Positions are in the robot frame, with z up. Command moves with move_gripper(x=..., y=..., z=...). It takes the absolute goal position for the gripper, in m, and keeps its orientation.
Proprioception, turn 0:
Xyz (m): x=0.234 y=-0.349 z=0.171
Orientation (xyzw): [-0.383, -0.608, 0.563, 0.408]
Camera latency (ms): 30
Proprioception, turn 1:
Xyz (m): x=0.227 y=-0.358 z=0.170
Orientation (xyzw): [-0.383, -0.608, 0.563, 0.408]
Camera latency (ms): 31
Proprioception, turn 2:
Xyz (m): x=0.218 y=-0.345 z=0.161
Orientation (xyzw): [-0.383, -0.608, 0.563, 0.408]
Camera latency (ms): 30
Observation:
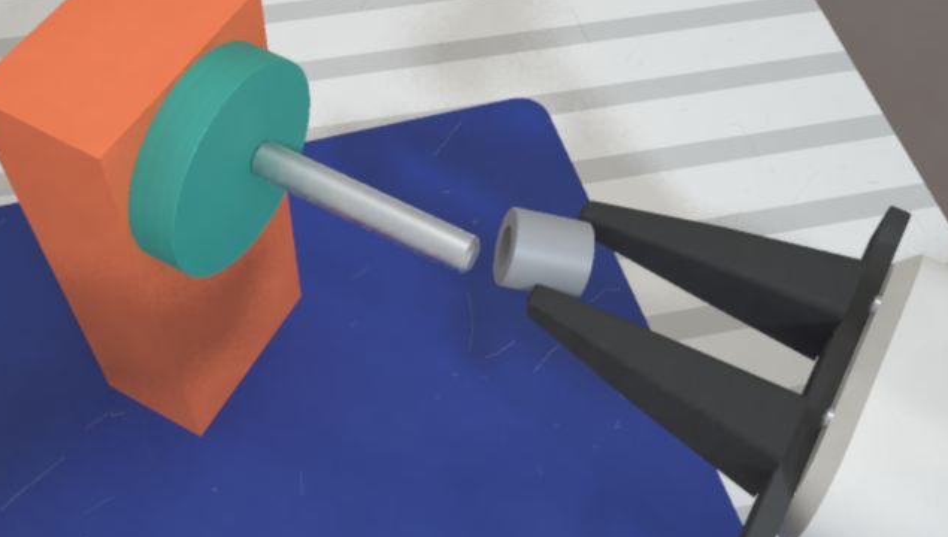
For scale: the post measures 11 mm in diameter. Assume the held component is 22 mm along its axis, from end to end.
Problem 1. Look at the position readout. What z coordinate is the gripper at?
0.161 m
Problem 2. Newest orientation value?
[-0.383, -0.608, 0.563, 0.408]
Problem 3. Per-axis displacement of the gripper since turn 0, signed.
x=-0.016 y=0.004 z=-0.010
